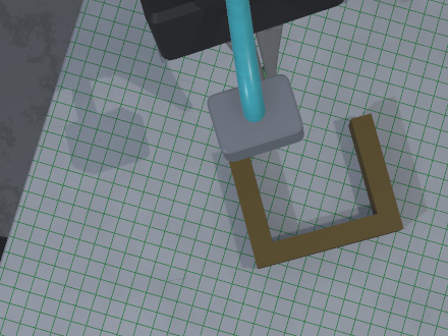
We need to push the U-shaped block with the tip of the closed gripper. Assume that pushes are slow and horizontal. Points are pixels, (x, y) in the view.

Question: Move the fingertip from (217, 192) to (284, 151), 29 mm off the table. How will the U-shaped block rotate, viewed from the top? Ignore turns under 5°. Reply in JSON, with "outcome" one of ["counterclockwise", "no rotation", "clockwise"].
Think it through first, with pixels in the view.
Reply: In the view, it goes mostly right.
The center of mass is at (318, 206).
The push's line passes above the center of mass.
Pushing right, above the center of mass, turns it clockwise.
Answer: {"outcome": "clockwise"}
